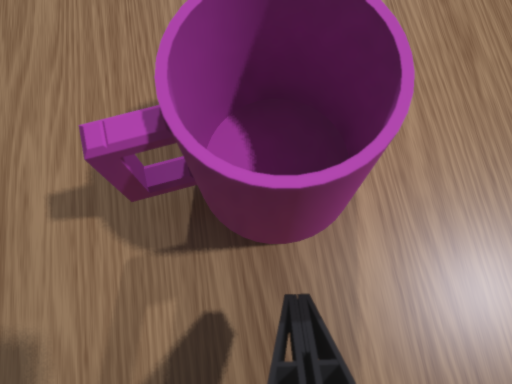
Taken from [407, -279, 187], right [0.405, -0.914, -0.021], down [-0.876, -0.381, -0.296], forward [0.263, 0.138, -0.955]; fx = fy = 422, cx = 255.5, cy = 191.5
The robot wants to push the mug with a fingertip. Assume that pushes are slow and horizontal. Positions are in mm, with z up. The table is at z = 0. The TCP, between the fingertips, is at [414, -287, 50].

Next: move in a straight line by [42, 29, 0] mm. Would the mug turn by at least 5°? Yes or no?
No

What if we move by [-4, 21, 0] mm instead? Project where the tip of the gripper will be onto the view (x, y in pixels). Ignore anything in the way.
[230, 295]

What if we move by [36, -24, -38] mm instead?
[376, 254]

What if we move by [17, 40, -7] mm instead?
[208, 217]

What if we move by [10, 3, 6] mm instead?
[300, 275]

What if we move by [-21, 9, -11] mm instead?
[245, 360]

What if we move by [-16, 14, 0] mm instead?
[234, 340]
